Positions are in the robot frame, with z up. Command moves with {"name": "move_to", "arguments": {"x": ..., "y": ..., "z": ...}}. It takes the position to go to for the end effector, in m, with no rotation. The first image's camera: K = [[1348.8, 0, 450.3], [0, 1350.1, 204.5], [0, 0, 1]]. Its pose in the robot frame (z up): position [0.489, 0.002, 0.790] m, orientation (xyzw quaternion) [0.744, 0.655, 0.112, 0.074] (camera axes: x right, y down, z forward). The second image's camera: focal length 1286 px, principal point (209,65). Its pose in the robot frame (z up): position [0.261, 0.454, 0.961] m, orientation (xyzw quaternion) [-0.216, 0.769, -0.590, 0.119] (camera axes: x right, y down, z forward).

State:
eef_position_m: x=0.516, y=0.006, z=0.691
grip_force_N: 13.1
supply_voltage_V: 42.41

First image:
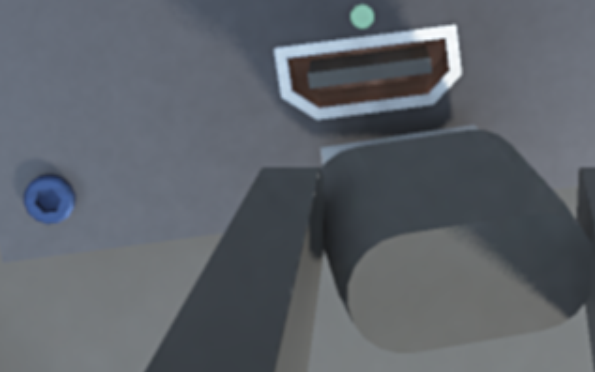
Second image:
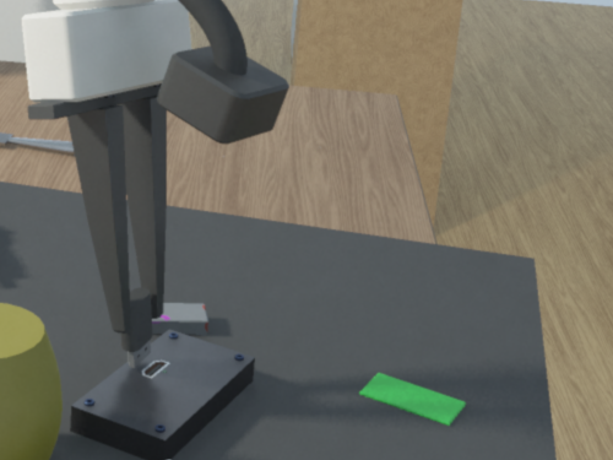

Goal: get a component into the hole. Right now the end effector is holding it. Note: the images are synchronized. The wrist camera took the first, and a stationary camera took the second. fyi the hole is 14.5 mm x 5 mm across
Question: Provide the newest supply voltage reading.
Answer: 42.41 V
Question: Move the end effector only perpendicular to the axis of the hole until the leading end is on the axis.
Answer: {"name": "move_to", "arguments": {"x": 0.509, "y": 0.004, "z": 0.691}}
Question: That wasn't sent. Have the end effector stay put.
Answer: {"name": "move_to", "arguments": {"x": 0.516, "y": 0.006, "z": 0.691}}
